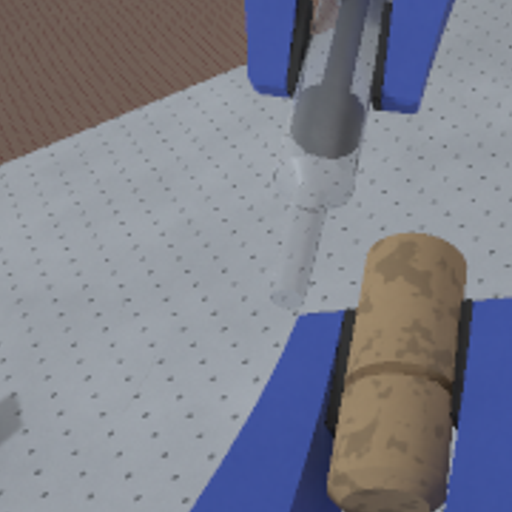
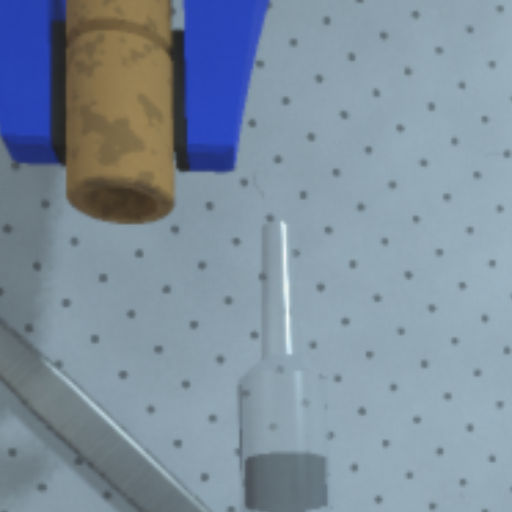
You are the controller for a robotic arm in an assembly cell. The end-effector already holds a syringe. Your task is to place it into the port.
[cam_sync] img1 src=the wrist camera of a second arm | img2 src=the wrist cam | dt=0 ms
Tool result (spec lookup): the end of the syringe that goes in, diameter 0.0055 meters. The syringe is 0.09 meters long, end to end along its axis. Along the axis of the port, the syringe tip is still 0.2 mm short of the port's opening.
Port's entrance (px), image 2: (121, 203)
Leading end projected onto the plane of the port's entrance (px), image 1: (287, 300)
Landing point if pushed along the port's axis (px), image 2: (277, 228)

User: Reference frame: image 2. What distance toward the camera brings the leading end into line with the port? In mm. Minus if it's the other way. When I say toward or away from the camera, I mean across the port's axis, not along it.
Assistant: 5.0

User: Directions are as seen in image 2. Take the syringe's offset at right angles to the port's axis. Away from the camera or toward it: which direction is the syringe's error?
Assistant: Away from the camera.
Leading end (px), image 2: (277, 229)

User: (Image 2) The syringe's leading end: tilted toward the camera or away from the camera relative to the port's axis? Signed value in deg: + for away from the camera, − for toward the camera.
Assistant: 0.0
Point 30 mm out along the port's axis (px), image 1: (438, 104)
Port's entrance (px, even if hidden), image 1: (417, 262)
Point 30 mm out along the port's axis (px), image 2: (122, 438)
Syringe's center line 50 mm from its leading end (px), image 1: (342, 58)

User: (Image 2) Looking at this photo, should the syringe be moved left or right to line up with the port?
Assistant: It should be moved left.
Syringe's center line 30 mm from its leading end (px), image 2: (285, 446)
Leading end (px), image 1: (287, 299)

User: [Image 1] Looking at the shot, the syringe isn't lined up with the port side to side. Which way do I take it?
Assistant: Right

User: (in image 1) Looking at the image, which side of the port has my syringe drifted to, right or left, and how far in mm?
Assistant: Left, 15.5 mm
